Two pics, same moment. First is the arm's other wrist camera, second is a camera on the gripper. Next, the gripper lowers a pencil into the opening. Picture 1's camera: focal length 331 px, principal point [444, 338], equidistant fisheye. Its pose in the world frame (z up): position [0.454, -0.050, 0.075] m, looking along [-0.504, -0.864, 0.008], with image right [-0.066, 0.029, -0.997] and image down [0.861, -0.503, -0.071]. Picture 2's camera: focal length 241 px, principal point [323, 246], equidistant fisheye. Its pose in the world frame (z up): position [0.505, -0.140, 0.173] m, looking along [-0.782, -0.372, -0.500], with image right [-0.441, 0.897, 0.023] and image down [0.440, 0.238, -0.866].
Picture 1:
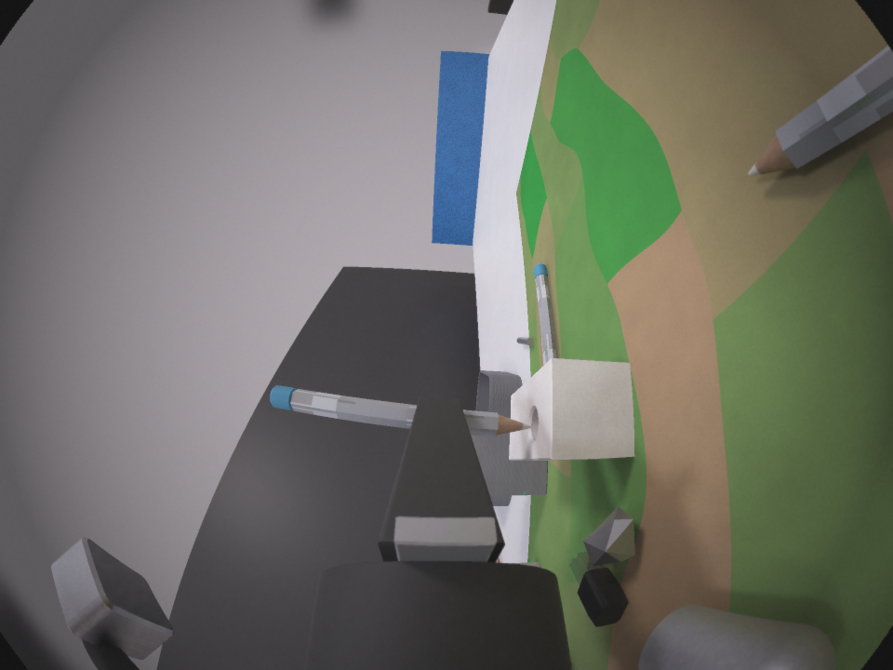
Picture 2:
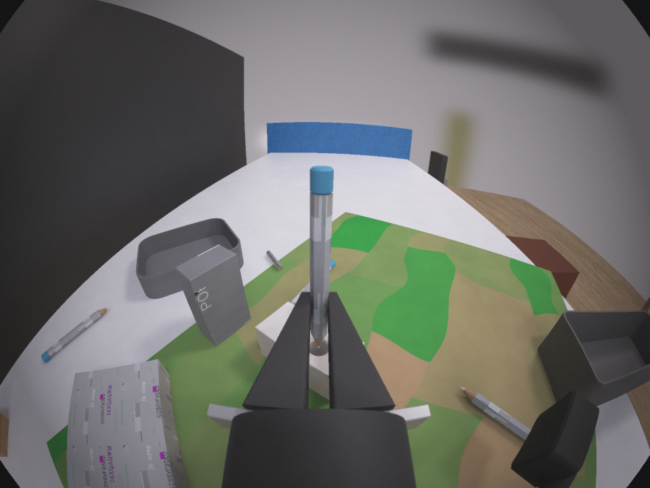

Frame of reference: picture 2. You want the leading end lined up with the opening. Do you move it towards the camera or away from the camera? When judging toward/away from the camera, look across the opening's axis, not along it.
Away

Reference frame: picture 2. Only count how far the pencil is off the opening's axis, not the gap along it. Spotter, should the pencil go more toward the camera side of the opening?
No

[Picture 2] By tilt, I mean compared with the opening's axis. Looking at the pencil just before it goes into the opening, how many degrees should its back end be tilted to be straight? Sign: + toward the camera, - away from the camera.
+2°

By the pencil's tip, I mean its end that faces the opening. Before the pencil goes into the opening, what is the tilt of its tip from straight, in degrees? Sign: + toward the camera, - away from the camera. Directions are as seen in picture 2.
+2°
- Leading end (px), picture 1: [530, 427]
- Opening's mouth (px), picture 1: [533, 424]
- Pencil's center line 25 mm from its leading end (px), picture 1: [472, 422]
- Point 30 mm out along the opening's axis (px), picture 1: [463, 421]
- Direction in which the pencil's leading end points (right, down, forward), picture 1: [0.99, 0.09, -0.04]
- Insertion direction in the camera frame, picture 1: [1.00, 0.07, -0.01]
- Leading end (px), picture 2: [318, 347]
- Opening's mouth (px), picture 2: [318, 347]
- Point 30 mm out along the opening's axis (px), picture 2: [318, 317]
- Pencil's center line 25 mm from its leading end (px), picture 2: [318, 322]
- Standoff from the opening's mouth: 1.3 mm
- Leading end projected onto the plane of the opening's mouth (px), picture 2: [318, 348]
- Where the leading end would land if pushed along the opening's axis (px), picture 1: [533, 427]
